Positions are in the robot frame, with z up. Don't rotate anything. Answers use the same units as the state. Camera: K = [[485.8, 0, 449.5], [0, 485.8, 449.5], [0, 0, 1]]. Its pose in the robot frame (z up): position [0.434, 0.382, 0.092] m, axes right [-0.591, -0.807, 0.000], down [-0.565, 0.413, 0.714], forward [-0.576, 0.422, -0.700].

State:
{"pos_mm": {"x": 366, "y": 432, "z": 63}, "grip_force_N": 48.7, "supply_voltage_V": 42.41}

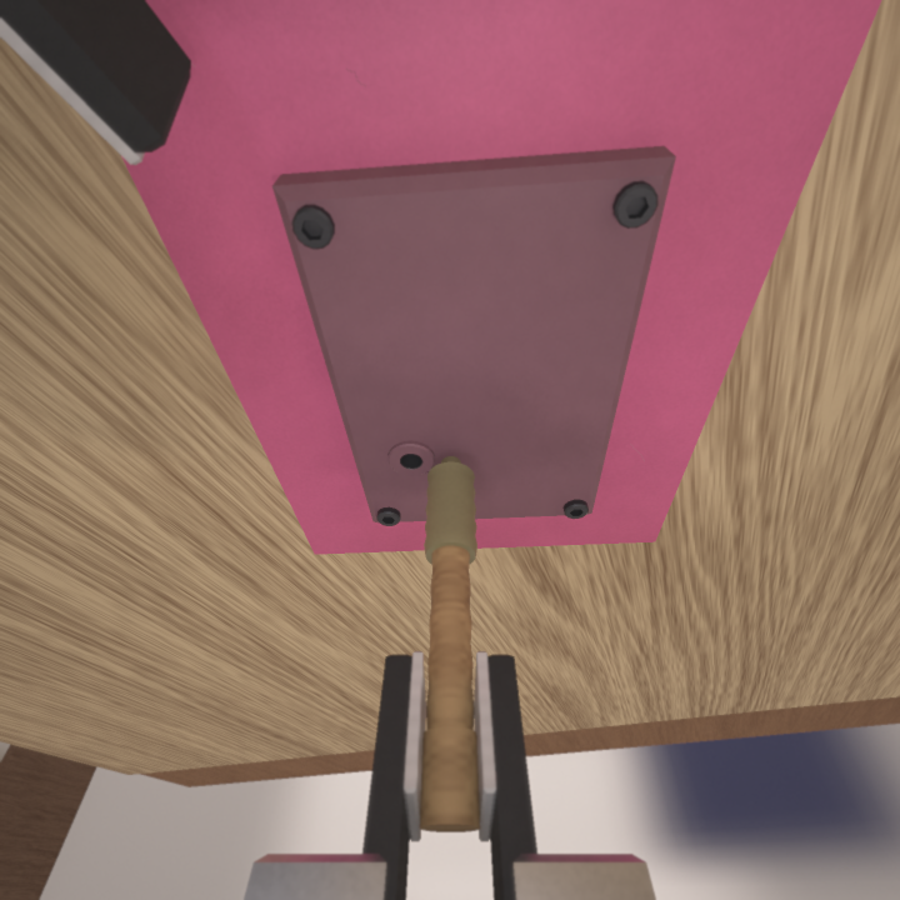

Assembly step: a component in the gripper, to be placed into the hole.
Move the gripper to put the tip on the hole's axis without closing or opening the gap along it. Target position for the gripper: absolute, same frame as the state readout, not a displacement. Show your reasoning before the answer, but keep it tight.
Now at {"x": 366, "y": 432, "z": 63}
Move by {"x": 6, "y": 7, "z": 0}
x: 366 + 6 = 372
y: 432 + 7 = 439
z: 63 + 0 = 63
So: {"x": 372, "y": 439, "z": 63}
